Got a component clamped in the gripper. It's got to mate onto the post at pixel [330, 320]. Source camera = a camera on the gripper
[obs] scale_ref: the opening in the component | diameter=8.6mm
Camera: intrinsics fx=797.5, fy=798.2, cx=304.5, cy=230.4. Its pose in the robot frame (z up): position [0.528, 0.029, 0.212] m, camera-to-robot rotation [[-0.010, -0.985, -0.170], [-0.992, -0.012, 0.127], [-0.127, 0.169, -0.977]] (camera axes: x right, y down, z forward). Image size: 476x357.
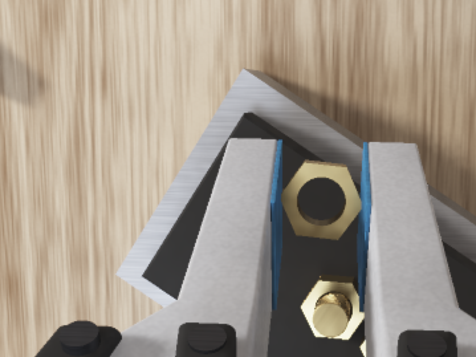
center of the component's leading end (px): (321,196)
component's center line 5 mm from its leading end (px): (321,200)
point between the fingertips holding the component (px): (321,194)
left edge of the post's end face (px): (312,319)
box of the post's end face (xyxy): [312, 302, 348, 337]
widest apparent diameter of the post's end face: 36 px
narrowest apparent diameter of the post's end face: 34 px
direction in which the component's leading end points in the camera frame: [0.02, -0.16, 0.99]
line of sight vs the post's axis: 17°
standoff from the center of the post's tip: 19.3 mm
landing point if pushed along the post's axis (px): (331,184)

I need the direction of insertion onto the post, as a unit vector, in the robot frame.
[0.00, 0.00, -1.00]

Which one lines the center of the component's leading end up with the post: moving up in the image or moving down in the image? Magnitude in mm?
down, 28.9 mm

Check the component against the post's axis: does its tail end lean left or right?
right

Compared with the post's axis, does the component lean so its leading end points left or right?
left

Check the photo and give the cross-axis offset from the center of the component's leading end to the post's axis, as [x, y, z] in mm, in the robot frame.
[-28.9, 0.4, 0.0]

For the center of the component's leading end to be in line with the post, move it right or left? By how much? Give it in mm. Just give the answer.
left, 0.1 mm

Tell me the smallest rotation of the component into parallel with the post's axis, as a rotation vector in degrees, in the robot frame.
[-6, 0, 0]
